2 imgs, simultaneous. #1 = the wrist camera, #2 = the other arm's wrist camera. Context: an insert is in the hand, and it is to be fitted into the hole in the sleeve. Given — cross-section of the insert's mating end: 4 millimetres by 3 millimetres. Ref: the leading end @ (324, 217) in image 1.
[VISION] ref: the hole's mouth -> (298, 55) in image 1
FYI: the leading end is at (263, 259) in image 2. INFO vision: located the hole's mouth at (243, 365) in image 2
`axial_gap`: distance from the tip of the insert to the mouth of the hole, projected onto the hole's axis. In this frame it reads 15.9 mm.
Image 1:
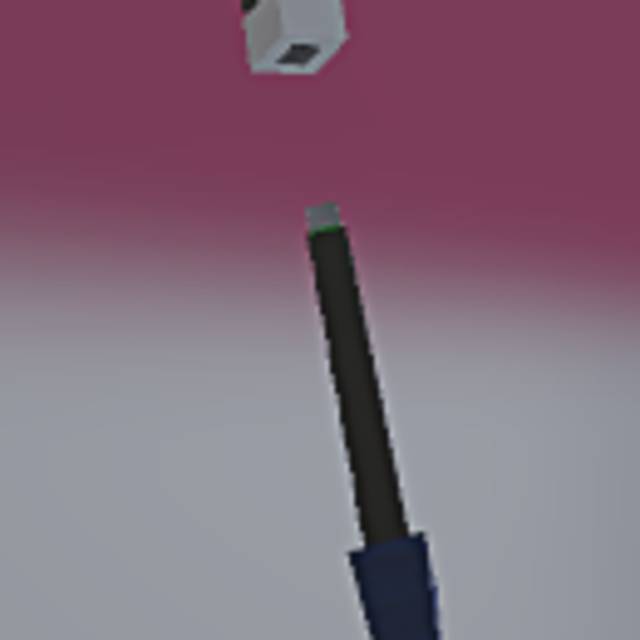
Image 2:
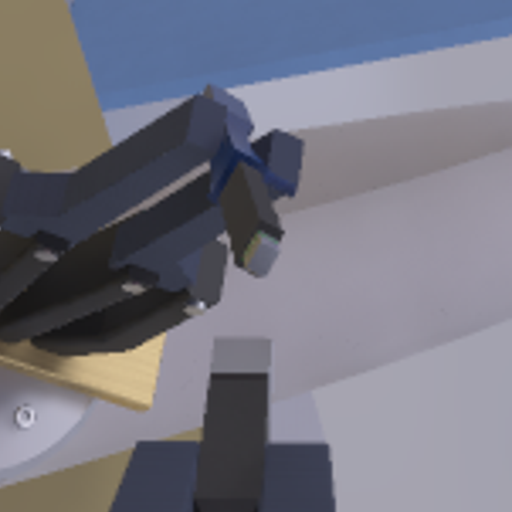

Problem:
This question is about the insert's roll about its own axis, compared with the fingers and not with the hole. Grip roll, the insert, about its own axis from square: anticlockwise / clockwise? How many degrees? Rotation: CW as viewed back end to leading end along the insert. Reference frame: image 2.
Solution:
Unclear from this view: probably between 20° clockwise and 9° anticlockwise. A closer look or another angle would help.
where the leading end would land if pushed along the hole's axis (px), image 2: (256, 346)
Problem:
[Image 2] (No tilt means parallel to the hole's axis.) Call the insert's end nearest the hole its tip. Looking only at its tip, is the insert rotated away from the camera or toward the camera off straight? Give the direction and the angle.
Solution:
Toward the camera, 20°
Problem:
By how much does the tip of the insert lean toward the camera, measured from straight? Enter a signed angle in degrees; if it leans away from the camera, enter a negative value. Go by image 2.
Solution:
20°
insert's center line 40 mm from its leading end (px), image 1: (396, 585)
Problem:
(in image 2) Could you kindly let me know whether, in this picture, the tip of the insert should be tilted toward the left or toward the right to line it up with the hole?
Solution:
The tip should be tilted toward the left.
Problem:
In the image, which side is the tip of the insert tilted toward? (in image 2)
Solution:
Right
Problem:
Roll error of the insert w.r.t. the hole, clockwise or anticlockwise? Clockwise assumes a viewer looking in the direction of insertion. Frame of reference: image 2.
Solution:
anticlockwise
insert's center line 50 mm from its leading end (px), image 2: (233, 166)
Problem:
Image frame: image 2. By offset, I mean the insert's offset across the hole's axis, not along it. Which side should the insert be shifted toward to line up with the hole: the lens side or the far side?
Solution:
the far side
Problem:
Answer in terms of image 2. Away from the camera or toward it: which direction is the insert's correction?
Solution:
Away from the camera.
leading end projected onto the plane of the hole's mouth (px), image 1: (300, 68)
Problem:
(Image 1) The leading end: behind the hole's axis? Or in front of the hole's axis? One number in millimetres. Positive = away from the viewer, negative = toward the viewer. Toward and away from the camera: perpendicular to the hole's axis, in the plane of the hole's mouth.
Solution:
3.1
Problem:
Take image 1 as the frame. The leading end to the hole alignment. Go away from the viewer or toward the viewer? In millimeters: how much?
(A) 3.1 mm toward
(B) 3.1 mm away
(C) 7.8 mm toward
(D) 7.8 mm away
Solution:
A
